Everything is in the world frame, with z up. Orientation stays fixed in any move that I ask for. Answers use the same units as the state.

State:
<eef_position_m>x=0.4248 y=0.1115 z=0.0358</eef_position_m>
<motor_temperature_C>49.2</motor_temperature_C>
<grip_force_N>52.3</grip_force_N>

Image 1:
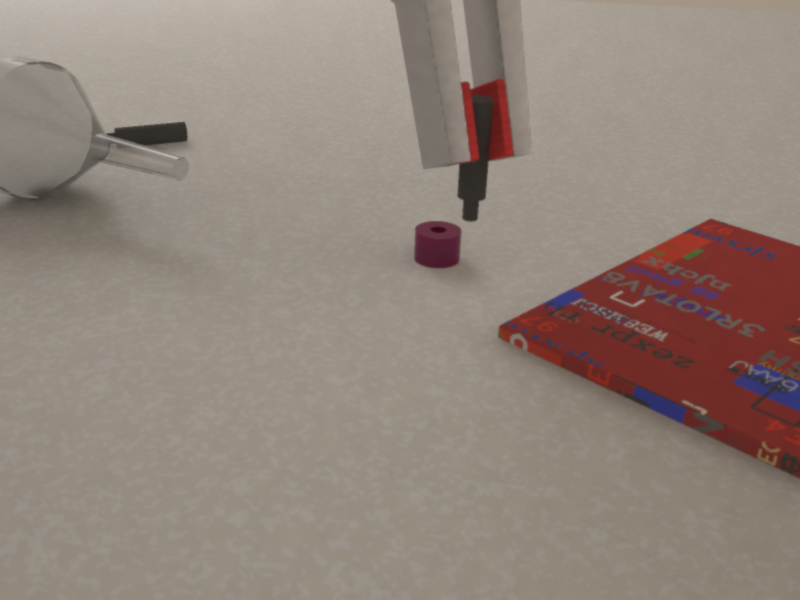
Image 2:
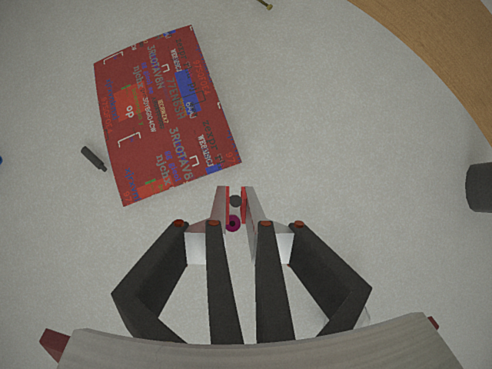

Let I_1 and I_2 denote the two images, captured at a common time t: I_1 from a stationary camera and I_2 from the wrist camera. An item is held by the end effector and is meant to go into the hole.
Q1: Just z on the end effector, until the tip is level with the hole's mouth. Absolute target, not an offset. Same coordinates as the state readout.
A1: x=0.4248 y=0.1115 z=0.0255

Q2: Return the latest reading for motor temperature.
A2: 49.2 C

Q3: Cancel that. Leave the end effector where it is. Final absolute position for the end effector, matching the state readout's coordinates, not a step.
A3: x=0.4248 y=0.1115 z=0.0358
